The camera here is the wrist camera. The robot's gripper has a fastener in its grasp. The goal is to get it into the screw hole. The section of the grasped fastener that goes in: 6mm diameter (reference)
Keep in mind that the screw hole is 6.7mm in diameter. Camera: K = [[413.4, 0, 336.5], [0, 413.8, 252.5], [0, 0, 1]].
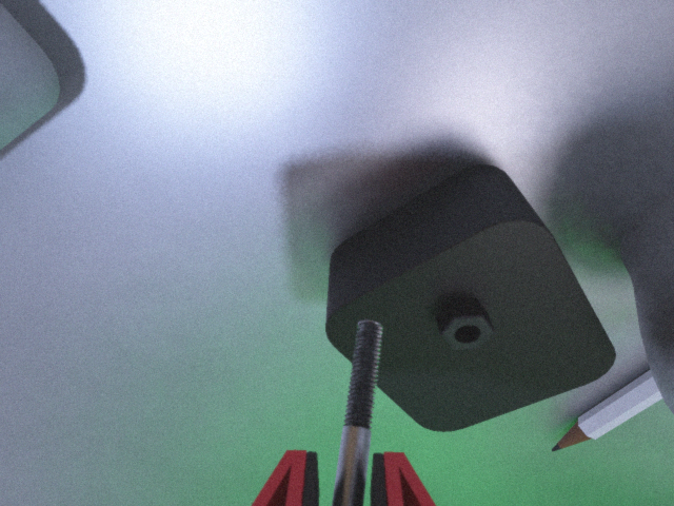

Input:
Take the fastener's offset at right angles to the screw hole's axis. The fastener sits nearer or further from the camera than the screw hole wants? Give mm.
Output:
Nearer, 17.3 mm.
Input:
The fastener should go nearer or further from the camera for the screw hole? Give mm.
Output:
Further, 17.3 mm.
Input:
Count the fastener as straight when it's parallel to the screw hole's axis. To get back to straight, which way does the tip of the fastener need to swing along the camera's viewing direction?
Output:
Away from the camera
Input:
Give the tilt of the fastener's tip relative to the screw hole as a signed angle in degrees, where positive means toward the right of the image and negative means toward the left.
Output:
+14°
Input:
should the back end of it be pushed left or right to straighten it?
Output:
right
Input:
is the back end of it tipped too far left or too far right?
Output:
left
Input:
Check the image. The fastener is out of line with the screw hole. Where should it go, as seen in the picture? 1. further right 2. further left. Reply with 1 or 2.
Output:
1
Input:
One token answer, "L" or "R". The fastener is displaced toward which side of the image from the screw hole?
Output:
L
